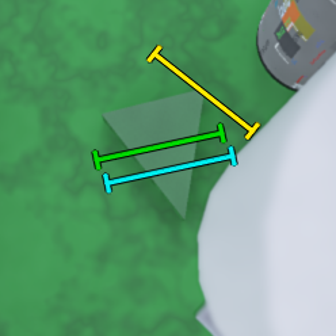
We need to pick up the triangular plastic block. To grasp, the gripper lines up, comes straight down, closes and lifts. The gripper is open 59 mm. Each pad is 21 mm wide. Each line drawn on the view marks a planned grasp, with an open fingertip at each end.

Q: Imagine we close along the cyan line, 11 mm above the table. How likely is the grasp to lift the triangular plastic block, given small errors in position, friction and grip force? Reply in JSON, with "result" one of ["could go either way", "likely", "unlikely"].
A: {"result": "likely"}
